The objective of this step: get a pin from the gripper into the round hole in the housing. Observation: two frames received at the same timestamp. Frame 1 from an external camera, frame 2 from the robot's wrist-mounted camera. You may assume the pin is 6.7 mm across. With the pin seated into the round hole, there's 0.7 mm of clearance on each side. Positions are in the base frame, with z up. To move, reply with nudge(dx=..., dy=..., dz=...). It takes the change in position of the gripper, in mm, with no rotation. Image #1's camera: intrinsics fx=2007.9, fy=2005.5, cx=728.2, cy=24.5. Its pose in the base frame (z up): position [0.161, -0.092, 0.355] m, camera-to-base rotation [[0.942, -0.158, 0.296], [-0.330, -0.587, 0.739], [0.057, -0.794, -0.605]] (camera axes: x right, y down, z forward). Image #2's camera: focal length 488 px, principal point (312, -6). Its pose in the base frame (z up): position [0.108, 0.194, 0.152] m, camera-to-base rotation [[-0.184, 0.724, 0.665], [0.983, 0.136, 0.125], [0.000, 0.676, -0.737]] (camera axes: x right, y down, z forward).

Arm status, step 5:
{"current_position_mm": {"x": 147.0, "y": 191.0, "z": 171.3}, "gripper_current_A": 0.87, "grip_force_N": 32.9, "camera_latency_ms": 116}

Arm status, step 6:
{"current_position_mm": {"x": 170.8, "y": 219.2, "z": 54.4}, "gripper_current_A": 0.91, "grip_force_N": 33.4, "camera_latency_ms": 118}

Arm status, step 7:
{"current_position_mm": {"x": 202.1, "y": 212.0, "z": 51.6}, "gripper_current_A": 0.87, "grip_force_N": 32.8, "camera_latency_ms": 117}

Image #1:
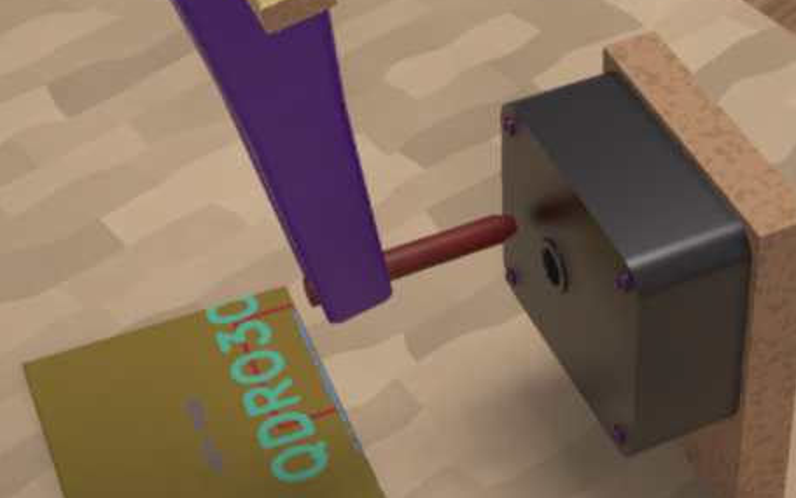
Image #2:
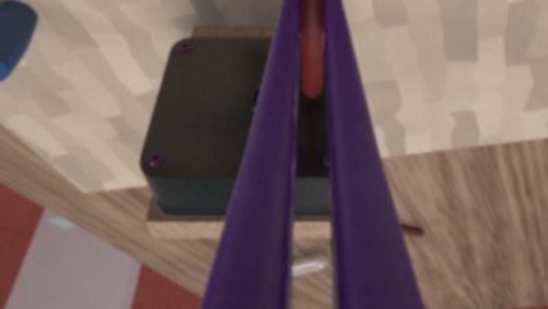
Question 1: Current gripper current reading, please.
0.87 A
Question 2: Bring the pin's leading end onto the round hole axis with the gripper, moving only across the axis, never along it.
nudge(dx=2.9, dy=-15.4, dz=0.2)
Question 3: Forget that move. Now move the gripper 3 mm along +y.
nudge(dx=0.0, dy=3.0, dz=0.0)
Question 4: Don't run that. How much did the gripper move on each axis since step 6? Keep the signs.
{"x": 31.3, "y": -7.2, "z": -2.8}
